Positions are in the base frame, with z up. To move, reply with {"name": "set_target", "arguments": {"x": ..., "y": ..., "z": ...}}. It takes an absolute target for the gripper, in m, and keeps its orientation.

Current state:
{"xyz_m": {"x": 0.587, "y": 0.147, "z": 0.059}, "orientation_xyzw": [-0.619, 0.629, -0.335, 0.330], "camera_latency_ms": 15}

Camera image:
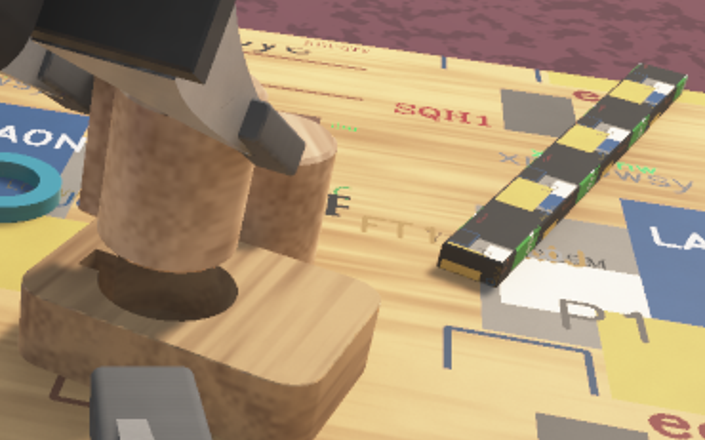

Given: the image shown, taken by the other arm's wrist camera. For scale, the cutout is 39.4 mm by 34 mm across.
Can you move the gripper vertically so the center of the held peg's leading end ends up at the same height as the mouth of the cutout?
{"name": "set_target", "arguments": {"x": 0.587, "y": 0.147, "z": 0.047}}
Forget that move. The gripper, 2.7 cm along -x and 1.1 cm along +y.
{"name": "set_target", "arguments": {"x": 0.560, "y": 0.158, "z": 0.059}}
